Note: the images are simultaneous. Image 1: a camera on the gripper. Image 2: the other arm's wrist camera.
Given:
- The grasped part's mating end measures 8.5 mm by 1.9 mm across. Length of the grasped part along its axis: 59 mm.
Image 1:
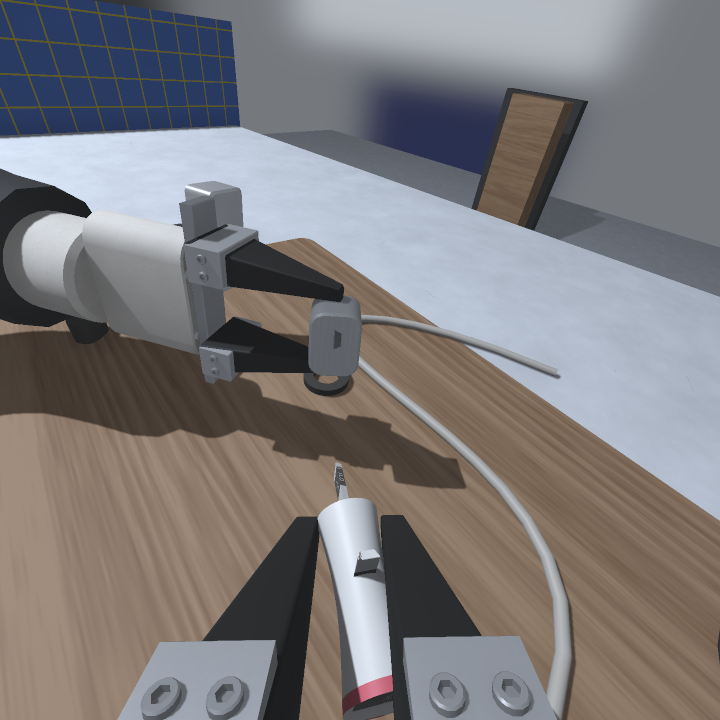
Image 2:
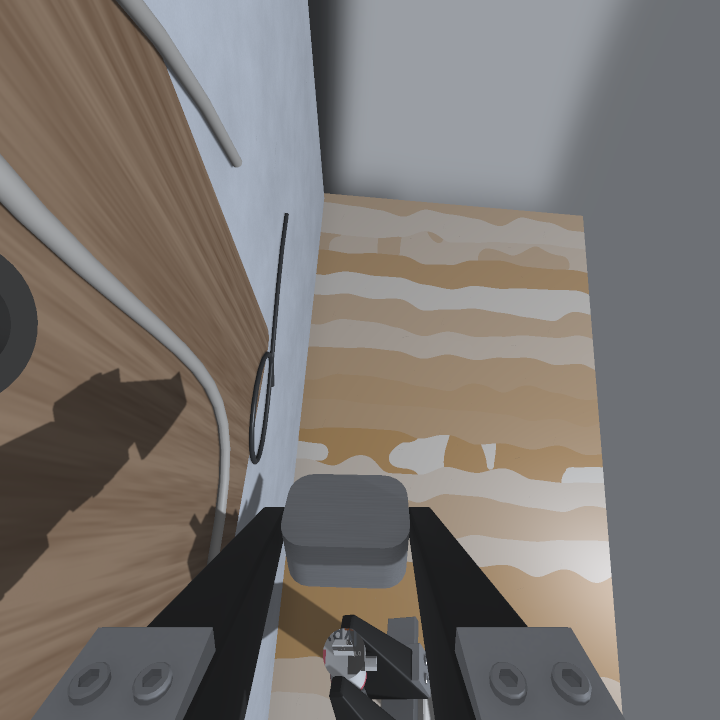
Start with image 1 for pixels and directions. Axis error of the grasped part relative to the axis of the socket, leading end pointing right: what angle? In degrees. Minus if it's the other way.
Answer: -10
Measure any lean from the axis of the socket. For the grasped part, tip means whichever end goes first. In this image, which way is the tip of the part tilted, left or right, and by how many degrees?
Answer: Left, 10 degrees
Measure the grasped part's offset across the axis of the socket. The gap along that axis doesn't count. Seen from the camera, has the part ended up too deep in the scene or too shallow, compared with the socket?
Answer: Too deep
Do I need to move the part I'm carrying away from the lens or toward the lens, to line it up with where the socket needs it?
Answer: I need to move it toward the lens.
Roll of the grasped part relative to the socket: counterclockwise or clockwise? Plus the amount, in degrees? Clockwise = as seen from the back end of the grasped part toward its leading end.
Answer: Clockwise, 1°
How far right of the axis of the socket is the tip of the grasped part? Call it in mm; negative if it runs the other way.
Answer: 0.5
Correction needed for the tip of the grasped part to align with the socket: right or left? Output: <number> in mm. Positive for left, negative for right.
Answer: 0.5
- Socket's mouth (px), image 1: (337, 340)
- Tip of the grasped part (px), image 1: (337, 470)
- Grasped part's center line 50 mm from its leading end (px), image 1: (375, 653)
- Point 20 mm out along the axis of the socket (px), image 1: (337, 366)
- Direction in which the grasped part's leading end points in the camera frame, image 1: [-0.21, -0.58, 0.79]
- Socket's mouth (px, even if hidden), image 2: (361, 546)
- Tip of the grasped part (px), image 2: (342, 642)
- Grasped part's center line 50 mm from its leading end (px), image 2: (347, 669)
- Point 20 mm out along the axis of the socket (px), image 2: (362, 582)
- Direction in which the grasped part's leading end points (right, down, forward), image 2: [-0.02, -0.76, -0.65]
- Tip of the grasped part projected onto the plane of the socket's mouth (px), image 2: (335, 542)
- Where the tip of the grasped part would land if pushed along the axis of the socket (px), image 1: (338, 355)
